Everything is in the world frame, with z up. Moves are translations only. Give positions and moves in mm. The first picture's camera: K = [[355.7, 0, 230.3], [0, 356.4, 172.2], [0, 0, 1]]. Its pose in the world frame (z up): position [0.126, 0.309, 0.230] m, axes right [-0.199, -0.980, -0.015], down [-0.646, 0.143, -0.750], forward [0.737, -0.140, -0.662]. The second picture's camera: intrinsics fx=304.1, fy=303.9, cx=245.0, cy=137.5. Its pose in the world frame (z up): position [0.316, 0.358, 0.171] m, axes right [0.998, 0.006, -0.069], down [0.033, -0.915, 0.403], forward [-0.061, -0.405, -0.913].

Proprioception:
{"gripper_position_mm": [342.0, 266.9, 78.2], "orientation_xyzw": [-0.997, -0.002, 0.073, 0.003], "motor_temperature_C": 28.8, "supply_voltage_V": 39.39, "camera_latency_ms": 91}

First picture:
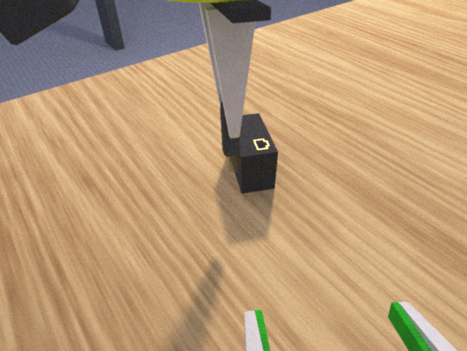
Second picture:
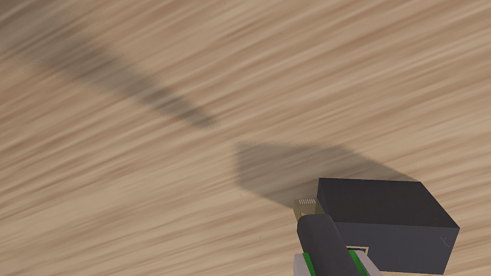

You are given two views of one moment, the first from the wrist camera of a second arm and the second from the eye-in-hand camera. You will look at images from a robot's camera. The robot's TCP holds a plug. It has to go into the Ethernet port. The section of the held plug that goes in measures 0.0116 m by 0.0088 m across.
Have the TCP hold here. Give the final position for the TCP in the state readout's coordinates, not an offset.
[342.0, 266.9, 78.2]

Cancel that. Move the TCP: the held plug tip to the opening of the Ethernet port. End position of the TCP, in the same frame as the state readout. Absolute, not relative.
[370.2, 235.5, 76.2]

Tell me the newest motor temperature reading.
28.8 C
